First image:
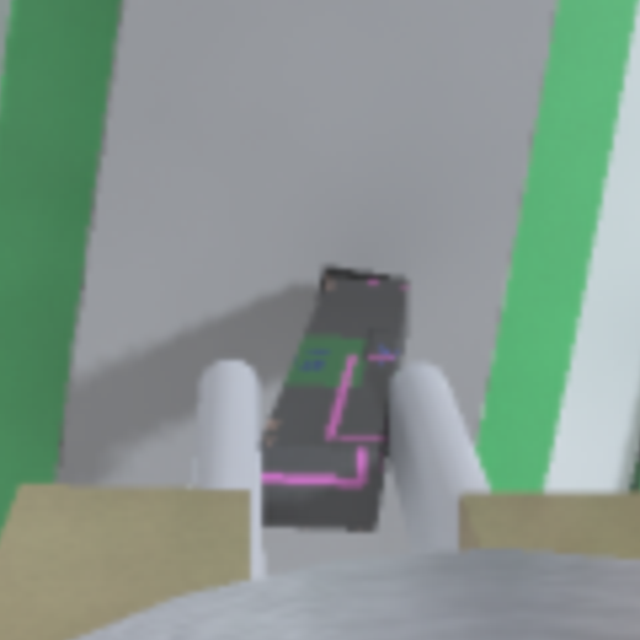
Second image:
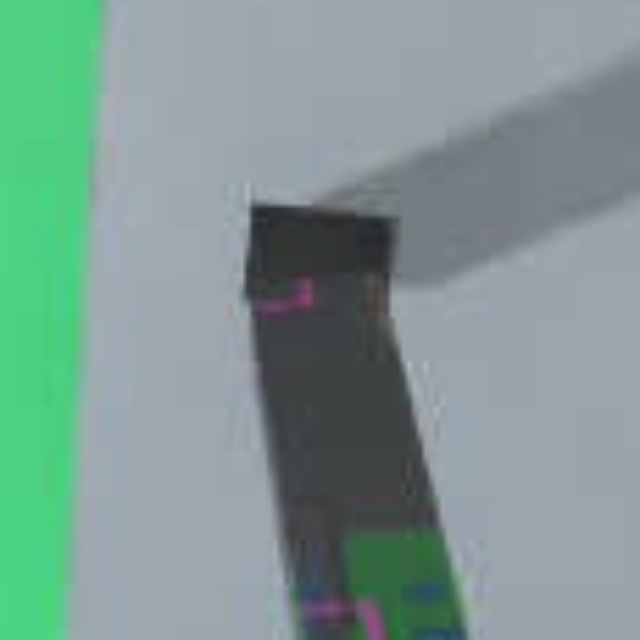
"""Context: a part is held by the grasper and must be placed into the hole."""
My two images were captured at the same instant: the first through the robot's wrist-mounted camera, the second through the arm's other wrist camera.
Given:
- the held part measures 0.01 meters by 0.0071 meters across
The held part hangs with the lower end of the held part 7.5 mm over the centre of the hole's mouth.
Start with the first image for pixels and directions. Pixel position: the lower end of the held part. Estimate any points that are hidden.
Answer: (367, 307)
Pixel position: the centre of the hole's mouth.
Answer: (361, 304)
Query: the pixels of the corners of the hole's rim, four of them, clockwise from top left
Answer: (323, 265), (411, 279), (399, 343), (312, 330)
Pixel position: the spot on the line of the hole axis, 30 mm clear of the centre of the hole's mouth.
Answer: (378, 363)
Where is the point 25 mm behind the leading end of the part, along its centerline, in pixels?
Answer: (355, 352)
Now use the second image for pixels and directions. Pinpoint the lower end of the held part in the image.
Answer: (316, 320)
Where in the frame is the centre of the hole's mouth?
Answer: (320, 259)
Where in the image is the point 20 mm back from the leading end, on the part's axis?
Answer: (344, 463)
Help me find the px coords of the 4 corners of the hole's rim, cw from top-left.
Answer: (251, 201), (399, 218), (387, 315), (242, 299)
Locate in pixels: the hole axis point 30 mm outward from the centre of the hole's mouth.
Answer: (310, 462)
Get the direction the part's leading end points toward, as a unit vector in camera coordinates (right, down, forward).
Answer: [-0.15, -0.57, 0.81]
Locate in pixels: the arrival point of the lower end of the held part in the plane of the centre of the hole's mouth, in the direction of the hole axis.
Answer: (318, 274)
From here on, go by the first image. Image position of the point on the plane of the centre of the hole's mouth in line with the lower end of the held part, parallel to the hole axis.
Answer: (363, 294)
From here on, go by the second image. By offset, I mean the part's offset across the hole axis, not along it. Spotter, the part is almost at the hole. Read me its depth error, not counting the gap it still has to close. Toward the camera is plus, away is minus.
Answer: -1.3 mm
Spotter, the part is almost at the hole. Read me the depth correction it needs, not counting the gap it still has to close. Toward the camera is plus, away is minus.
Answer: +1.3 mm
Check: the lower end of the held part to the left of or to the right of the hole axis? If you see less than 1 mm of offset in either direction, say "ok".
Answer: ok
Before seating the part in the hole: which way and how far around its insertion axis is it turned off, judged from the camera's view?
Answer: counterclockwise 8°
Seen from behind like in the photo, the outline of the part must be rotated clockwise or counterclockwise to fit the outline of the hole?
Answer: clockwise
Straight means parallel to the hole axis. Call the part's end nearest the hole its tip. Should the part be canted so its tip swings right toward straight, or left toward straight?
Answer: Right
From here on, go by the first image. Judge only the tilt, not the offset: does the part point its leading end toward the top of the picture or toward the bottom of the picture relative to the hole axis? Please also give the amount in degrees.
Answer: 1 deg down
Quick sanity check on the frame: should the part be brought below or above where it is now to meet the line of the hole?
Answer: Below
